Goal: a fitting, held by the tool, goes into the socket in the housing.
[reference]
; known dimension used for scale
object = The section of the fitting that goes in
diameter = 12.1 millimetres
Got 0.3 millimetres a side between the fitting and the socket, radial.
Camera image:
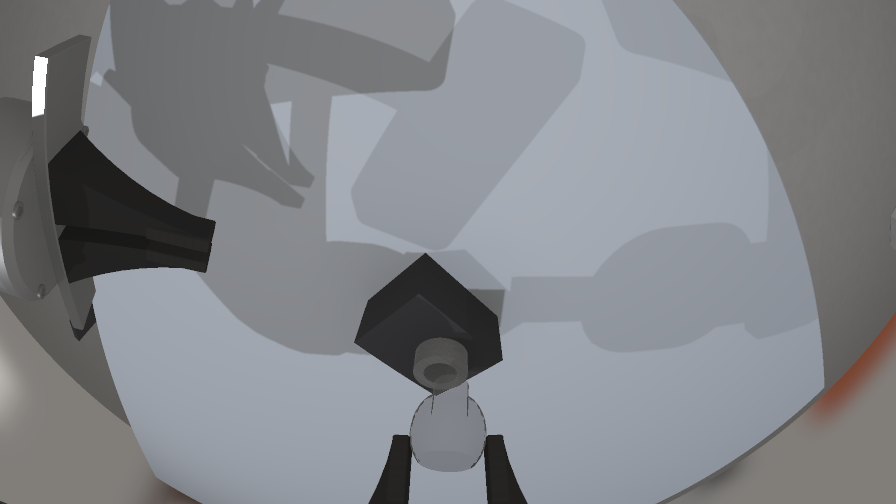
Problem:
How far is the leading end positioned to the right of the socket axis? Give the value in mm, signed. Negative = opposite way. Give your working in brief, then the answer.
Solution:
Leading end at [451, 384], socket at [440, 373]
Gap along the axis ≈ 8.7 mm
Pushed straight in, it lands at [452, 365]
Its miss has a component of 11.3 px to the right
Scale that way ≈ 2.69 px/mm
Offset = 11.3 / 2.69 = 4.2 mm
So: +4.2
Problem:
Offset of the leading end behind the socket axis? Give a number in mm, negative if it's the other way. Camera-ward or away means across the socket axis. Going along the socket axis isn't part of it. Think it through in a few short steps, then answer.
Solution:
Leading end at [451, 384], socket at [440, 373]
Gap along the axis ≈ 8.7 mm
Pushed straight in, it lands at [452, 365]
Its miss has a component of 8.9 px toward the viewer
Scale that way ≈ 1.66 px/mm
Offset = 8.9 / 1.66 = 5.4 mm
So: -5.4
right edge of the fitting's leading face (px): [467, 385]
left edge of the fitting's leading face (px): [435, 383]
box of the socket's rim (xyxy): [423, 363, 457, 383]
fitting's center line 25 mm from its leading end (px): [447, 447]
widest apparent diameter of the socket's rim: 34 px
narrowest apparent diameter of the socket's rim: 20 px
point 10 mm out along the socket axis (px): [439, 395]
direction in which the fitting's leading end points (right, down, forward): [0.06, -0.53, 0.84]
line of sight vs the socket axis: 52°
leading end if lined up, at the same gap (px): [439, 392]
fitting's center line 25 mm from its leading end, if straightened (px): [449, 447]
